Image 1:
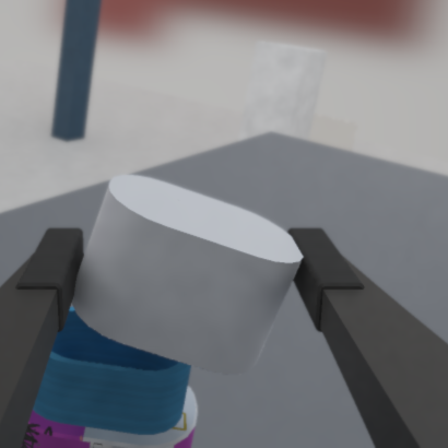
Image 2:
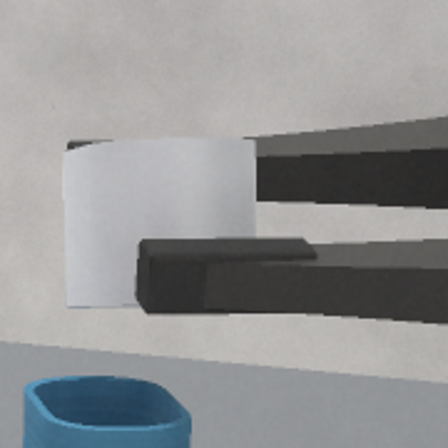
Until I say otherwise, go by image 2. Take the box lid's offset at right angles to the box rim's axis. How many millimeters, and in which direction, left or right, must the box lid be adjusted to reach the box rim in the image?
8.6 mm, left
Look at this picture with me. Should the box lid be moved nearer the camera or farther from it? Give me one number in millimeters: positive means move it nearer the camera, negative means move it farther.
+13.3 mm
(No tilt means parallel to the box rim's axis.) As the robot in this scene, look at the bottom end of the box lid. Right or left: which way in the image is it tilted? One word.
right
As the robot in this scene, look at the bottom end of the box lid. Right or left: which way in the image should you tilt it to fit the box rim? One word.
left
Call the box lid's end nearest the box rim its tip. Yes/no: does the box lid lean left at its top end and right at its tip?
yes
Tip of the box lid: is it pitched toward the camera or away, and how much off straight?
Toward, 11°
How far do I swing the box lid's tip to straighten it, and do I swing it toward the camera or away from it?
11°, away from the camera
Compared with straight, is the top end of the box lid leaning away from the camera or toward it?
Away
